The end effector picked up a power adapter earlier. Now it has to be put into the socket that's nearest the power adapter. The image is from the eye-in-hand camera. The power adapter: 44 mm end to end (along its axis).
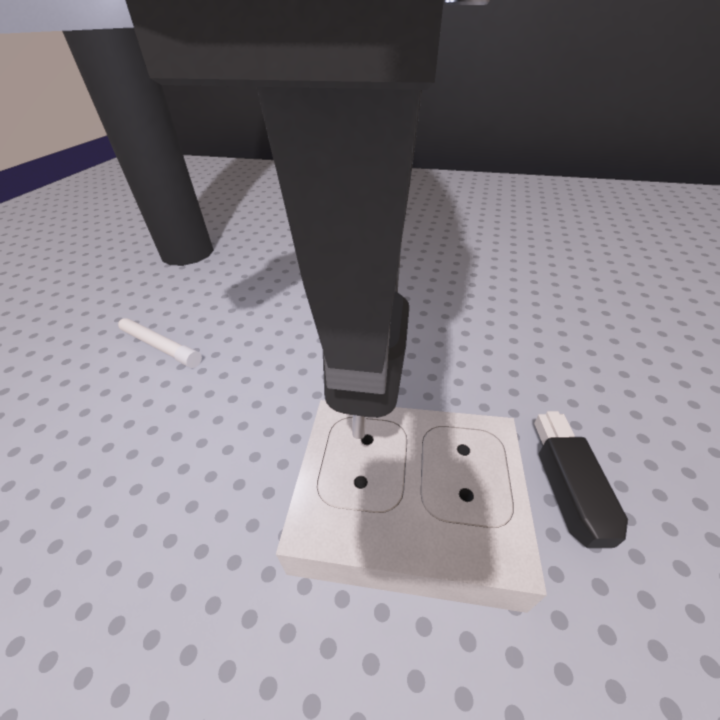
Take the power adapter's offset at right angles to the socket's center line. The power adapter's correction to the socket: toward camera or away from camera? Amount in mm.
Toward camera, 6 mm.
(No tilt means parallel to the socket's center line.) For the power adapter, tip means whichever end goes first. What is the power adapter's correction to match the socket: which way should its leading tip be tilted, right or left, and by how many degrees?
Right, 4.1 degrees
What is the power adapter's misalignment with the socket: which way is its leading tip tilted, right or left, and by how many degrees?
Left, 4.1 degrees
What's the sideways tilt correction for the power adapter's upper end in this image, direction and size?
Left, 4.1°
